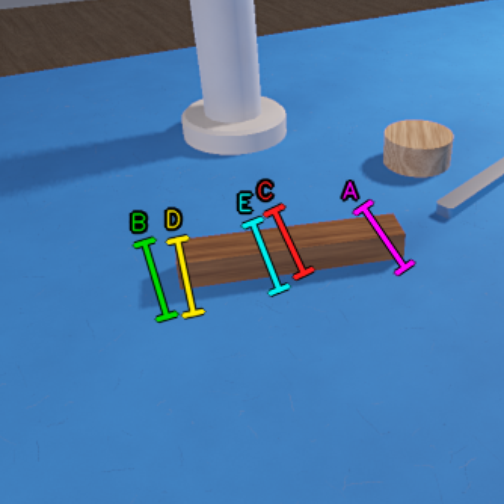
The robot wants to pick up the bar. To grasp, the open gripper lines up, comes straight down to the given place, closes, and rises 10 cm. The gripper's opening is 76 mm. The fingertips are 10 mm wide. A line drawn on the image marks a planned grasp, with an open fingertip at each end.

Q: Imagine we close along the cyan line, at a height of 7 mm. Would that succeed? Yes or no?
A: Yes
